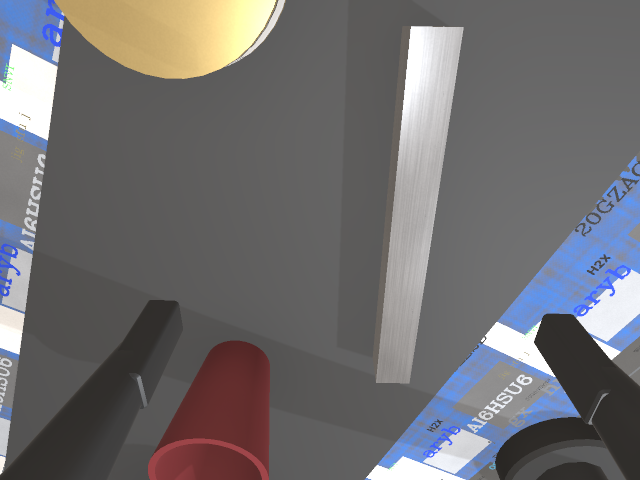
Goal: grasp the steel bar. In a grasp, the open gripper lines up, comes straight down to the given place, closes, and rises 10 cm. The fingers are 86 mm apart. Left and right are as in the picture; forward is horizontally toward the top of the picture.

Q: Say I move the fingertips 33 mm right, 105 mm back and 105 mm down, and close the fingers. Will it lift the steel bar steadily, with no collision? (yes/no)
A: no

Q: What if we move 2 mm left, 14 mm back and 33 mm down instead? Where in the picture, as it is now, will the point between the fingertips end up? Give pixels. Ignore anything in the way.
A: (343, 290)

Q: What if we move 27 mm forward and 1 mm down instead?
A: (364, 217)

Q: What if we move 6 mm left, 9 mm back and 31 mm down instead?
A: (332, 281)

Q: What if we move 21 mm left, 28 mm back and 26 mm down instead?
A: (285, 337)
